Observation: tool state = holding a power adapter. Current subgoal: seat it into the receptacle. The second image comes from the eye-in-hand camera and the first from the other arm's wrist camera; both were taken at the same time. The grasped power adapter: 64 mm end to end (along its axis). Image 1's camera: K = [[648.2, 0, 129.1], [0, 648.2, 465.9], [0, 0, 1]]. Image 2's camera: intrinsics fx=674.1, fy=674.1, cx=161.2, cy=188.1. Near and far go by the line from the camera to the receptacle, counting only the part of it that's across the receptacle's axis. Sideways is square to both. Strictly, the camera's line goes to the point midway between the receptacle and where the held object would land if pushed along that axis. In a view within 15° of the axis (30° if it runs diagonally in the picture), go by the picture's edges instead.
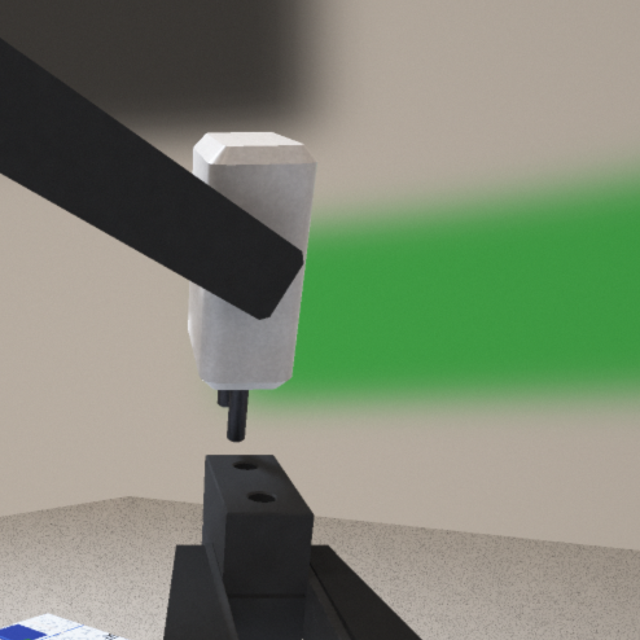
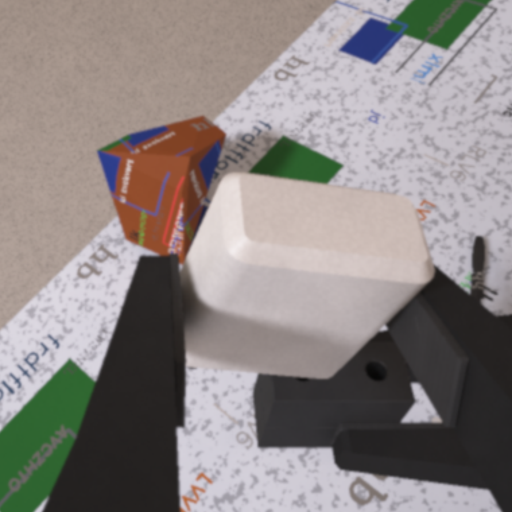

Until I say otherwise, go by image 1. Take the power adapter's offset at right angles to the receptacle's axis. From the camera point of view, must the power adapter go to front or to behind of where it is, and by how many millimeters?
To front, 28.2 mm

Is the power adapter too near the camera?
No

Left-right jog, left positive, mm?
-6.0 mm

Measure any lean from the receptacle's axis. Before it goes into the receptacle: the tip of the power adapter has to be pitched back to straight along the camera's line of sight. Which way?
Toward the lens

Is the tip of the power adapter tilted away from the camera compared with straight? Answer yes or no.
yes
